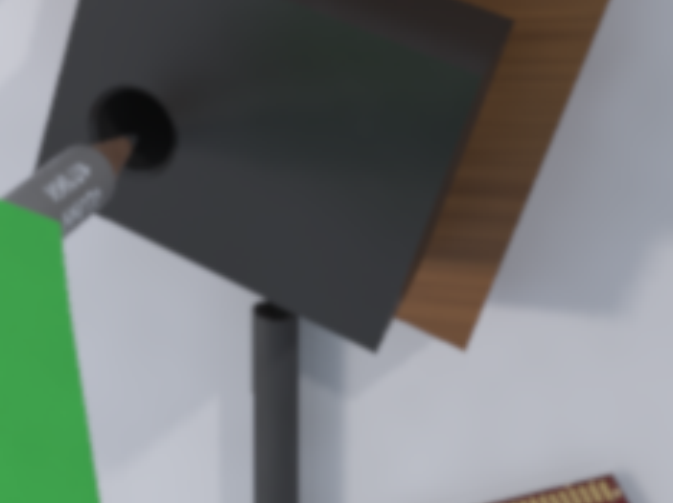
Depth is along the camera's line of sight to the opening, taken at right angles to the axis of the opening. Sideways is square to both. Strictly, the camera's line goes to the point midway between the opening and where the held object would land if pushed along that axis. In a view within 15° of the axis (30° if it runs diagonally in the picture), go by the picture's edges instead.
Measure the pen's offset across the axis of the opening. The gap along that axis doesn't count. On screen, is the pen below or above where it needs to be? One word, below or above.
below
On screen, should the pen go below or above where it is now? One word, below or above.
above
